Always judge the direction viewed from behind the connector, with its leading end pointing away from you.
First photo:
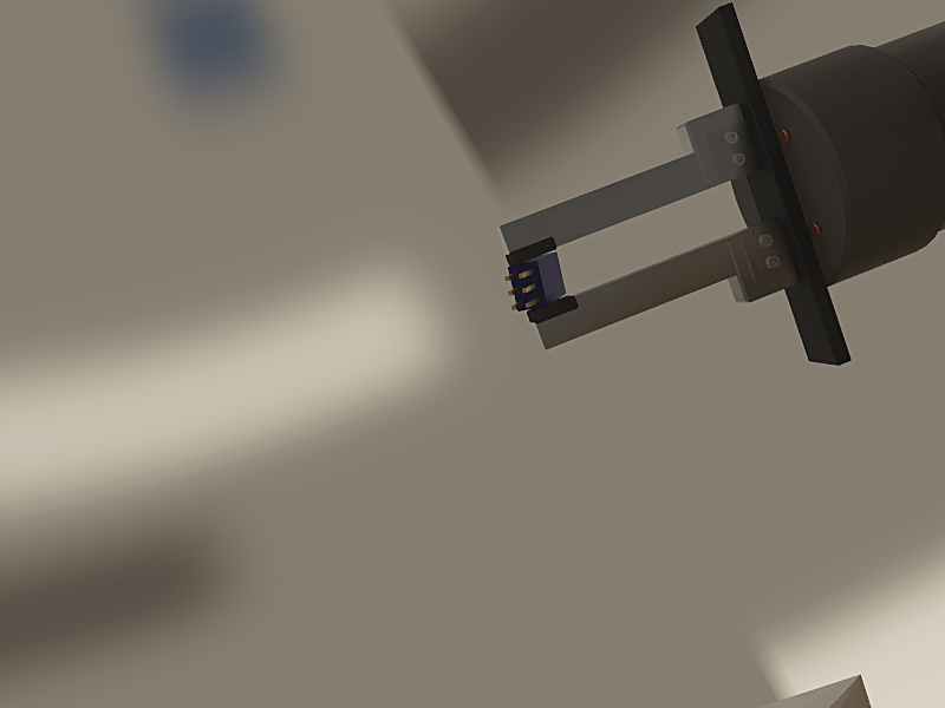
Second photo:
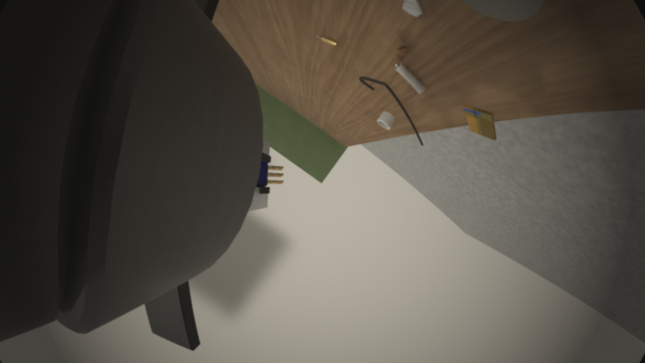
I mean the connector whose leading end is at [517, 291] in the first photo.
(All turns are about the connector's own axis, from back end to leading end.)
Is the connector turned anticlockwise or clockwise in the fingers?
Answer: anticlockwise
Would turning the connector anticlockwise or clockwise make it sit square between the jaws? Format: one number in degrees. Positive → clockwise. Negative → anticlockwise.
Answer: 8
